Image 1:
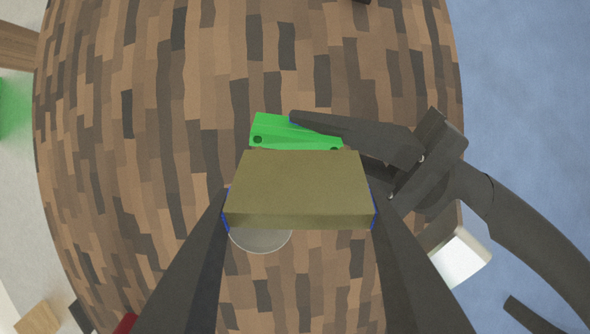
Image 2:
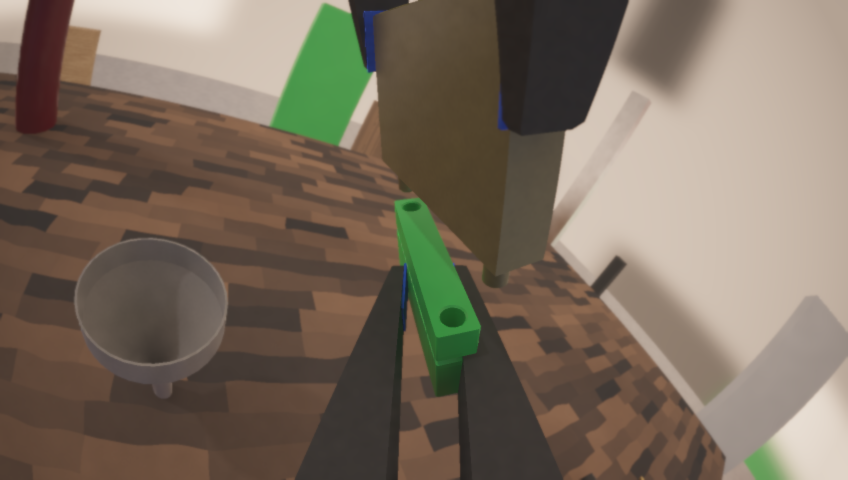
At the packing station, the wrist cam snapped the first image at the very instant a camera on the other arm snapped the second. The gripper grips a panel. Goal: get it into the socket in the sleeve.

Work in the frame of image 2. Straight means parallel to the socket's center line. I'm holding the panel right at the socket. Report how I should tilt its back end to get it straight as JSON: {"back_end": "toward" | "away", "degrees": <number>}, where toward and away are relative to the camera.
{"back_end": "toward", "degrees": 3}
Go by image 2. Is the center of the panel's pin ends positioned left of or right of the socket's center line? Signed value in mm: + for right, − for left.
3
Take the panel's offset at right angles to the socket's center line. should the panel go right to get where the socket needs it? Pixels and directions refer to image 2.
no
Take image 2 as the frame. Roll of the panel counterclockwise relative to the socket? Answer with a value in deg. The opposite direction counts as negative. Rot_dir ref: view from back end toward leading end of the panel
11
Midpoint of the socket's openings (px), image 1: (296, 145)
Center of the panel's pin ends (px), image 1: (301, 149)
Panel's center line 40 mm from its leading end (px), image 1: (298, 215)
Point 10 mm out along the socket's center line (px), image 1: (296, 157)
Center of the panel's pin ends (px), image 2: (442, 226)
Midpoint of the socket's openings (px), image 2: (427, 250)
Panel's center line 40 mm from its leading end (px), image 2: (440, 18)
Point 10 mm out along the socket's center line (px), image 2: (427, 211)
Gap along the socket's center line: 7 mm
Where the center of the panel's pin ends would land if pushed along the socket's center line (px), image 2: (441, 252)
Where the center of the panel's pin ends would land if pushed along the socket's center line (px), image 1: (300, 141)
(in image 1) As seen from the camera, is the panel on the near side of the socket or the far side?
near
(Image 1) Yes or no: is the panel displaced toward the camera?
Yes
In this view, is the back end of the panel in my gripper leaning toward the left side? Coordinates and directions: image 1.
Yes
